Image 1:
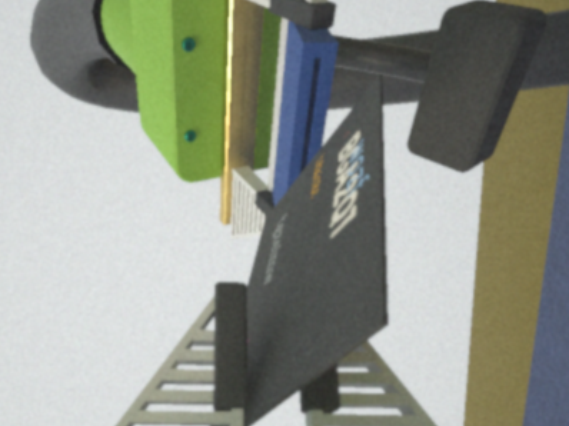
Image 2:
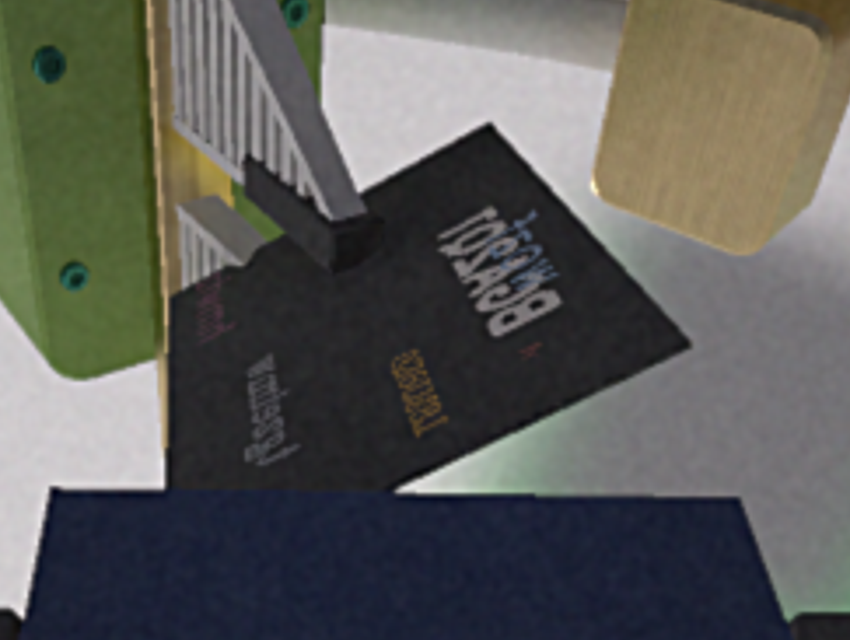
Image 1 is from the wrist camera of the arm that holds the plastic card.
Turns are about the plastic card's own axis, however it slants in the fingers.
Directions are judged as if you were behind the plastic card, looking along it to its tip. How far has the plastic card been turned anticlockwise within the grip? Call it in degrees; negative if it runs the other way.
-27
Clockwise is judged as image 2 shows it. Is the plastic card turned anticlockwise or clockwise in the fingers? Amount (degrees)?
anticlockwise, 27°
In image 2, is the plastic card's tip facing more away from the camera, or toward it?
toward
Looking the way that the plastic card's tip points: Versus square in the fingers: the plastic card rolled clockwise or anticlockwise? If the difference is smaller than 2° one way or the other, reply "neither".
clockwise
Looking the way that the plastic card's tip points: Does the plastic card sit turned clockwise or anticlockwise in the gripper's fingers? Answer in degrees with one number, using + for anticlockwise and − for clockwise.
-27
